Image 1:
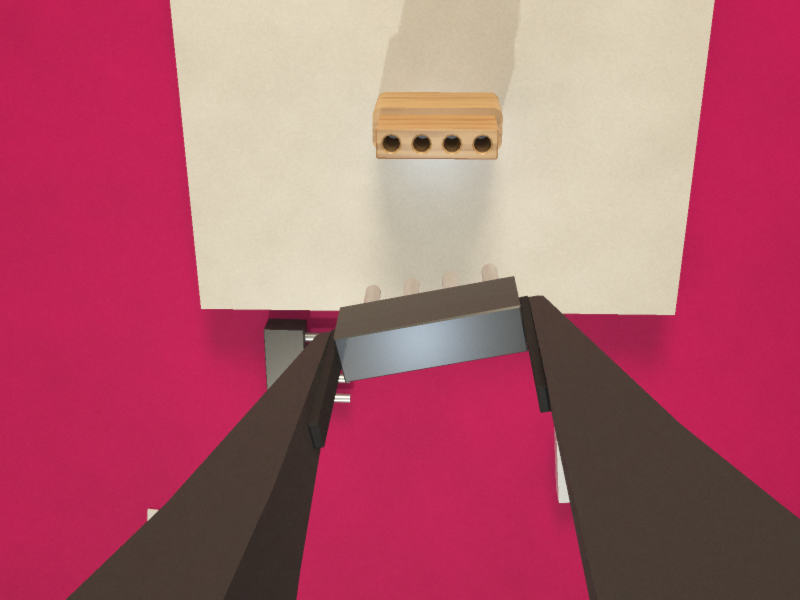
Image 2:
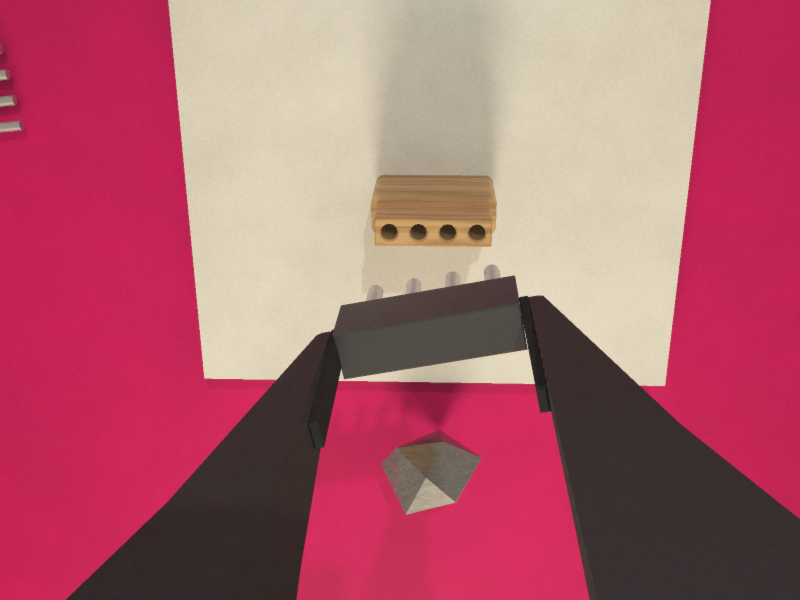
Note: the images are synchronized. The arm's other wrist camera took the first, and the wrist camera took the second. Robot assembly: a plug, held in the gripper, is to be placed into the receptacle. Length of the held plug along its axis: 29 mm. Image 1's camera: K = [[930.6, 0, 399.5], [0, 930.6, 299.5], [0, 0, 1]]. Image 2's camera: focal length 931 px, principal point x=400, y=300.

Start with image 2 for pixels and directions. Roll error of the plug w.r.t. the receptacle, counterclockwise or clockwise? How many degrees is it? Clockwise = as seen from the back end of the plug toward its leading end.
Counterclockwise, 12°

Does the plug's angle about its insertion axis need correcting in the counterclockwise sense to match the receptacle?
No.

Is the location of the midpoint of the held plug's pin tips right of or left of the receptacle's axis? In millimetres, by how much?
0 mm

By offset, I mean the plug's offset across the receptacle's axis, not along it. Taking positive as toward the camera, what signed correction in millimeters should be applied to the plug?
-11 mm

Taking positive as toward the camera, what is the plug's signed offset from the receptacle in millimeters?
+11 mm

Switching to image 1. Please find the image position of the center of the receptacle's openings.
x=436, y=144

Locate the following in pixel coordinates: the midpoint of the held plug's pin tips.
x=430, y=281

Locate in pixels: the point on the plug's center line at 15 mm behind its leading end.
x=430, y=312

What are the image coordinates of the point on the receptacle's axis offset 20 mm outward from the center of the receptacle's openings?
x=436, y=165

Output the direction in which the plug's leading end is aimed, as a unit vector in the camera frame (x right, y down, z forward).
[0.03, -0.41, 0.91]

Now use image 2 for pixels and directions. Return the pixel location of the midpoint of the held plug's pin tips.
x=433, y=281

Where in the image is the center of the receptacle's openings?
x=433, y=232

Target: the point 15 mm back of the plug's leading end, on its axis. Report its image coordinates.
x=431, y=311

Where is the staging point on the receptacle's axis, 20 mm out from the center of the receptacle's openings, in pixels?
x=432, y=257

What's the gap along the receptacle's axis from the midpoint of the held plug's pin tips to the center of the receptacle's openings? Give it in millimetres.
66 mm

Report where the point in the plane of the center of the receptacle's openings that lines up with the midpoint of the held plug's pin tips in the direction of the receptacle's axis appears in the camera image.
x=435, y=192

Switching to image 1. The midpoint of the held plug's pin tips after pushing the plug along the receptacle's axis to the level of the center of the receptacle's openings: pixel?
x=433, y=186

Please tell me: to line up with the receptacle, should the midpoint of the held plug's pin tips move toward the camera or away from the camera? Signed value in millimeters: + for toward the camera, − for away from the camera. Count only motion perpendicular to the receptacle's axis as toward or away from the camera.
11
